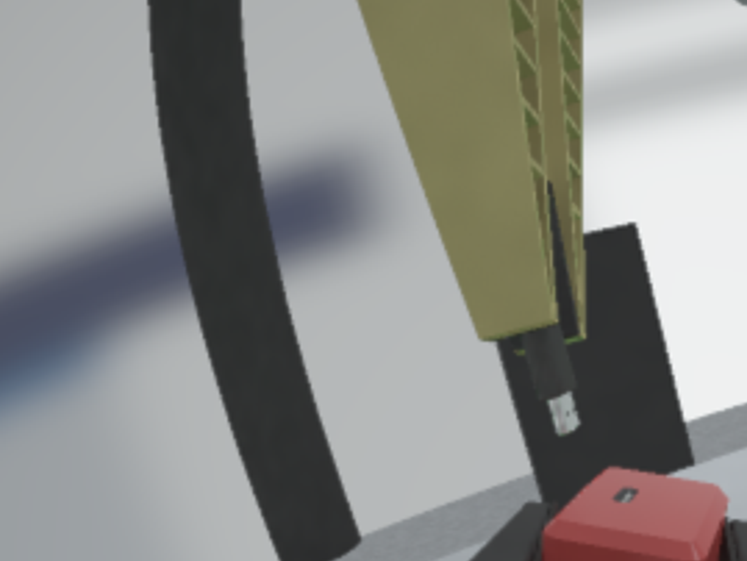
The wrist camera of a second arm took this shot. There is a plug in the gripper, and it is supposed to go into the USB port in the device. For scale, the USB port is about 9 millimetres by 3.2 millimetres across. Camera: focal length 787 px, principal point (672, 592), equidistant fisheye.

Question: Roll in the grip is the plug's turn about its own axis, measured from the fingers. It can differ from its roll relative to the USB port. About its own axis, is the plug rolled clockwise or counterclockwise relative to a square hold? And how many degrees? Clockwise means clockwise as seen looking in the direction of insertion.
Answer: Hard to tell from this view: somewhere between 11 degrees clockwise and 19 degrees counterclockwise. I'd look again from closer, or from another side.
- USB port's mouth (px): (626, 494)

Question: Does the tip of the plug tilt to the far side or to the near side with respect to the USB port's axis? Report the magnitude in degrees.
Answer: 4 degrees to the near side
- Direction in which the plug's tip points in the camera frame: [0.24, 0.90, 0.36]
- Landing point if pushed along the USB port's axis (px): (566, 465)
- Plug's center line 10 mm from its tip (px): (554, 378)

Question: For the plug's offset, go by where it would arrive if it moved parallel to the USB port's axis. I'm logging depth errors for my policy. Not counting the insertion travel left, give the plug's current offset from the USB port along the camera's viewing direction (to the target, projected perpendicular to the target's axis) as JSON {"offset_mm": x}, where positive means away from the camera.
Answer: {"offset_mm": 15}

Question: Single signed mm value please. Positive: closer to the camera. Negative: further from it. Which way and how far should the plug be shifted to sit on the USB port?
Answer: 15

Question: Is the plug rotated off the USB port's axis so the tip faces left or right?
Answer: Right

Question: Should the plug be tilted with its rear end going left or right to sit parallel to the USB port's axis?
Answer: Right
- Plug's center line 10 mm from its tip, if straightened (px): (573, 377)

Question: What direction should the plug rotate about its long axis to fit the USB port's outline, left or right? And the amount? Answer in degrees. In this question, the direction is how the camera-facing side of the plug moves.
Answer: Hard to tell from this view: somewhere between 6 degrees left and 24 degrees right. A closer look or another angle would help.
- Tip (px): (568, 430)
